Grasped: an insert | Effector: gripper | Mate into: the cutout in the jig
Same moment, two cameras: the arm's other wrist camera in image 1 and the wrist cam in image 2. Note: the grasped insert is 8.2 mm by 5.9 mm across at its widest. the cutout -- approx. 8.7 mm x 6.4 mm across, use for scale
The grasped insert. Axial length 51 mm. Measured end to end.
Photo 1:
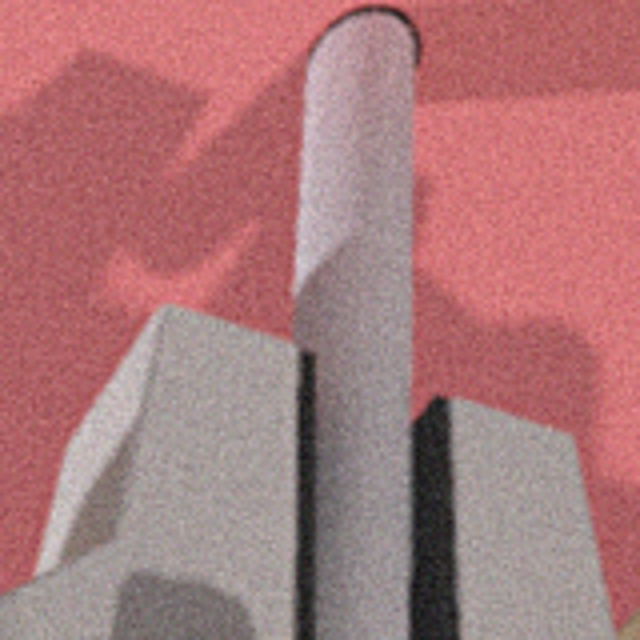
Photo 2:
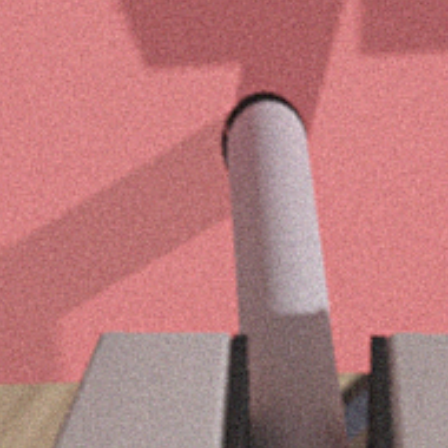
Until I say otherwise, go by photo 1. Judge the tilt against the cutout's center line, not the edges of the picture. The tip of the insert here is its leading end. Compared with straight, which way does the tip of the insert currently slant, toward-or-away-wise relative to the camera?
Away from the camera

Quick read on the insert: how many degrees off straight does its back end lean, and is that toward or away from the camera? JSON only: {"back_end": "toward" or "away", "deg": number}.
{"back_end": "toward", "deg": 3}

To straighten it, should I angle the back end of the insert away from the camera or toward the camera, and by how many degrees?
Away from the camera, 3 degrees
